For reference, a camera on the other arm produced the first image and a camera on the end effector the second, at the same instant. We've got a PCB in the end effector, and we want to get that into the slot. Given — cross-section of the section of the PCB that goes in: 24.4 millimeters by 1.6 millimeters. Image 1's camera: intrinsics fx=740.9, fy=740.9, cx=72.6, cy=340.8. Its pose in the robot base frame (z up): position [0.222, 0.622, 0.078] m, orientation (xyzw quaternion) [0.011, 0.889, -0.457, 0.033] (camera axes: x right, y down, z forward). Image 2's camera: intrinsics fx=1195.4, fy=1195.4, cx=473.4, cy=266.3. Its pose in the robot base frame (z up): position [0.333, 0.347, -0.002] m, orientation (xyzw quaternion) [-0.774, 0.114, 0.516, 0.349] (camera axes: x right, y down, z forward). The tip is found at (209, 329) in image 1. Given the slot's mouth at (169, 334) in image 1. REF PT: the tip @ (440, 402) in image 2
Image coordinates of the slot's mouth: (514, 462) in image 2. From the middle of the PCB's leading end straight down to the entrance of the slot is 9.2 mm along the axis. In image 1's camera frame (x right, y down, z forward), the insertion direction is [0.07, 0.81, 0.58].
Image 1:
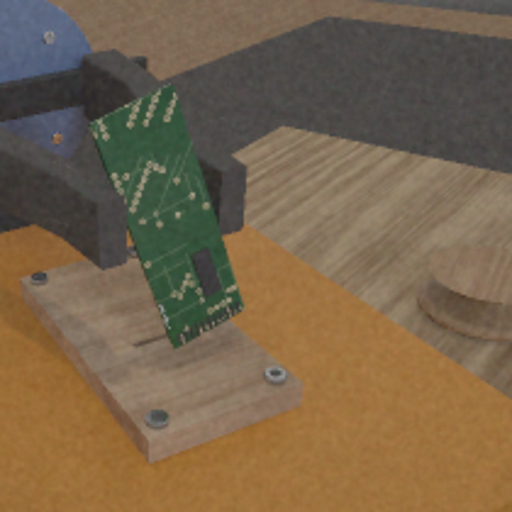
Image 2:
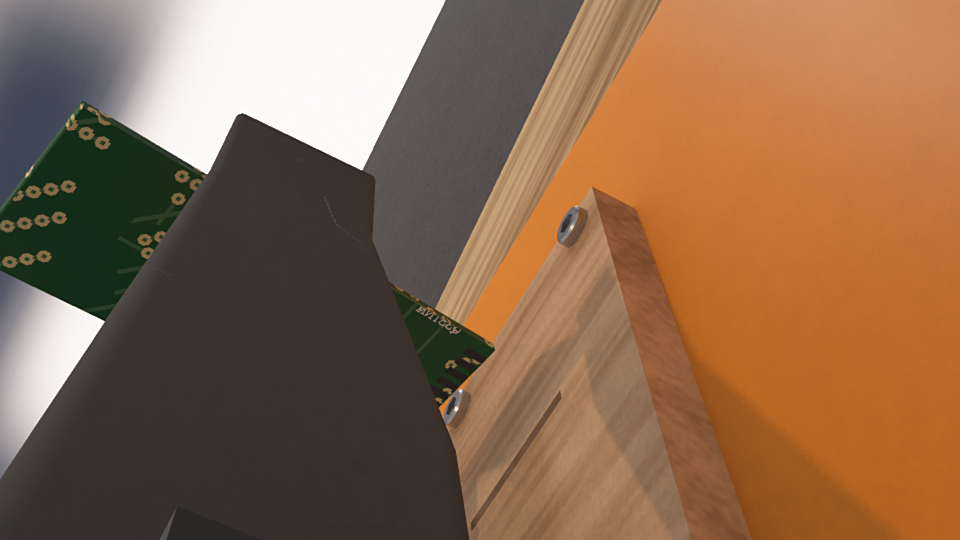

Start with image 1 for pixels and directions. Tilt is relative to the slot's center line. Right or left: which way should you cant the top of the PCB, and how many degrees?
Right, 19 degrees

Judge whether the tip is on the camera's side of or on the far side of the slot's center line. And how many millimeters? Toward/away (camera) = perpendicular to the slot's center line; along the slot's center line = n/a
9.9 mm to the camera's side

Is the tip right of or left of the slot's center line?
Right

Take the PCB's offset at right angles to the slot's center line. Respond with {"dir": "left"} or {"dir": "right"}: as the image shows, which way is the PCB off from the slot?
{"dir": "right"}

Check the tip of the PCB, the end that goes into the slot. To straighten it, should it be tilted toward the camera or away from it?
Away from it

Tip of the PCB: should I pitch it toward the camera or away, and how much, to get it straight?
Away, 6°

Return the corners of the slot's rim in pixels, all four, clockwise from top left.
(131, 344), (202, 321), (206, 324), (135, 348)

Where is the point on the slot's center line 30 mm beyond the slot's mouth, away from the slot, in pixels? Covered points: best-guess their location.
(170, 248)

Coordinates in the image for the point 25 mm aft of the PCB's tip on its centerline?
(182, 252)

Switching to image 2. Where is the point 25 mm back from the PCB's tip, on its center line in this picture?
(306, 330)

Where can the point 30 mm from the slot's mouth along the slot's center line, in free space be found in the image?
(316, 374)

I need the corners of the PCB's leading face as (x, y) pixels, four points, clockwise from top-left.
(493, 343), (496, 350), (388, 460), (386, 452)

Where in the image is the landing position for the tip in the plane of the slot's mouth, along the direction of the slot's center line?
(495, 427)

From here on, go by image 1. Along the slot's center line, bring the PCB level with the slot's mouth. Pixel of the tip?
(208, 354)

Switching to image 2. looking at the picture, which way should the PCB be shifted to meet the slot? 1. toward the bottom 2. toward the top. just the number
1

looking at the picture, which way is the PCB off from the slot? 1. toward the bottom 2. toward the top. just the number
2
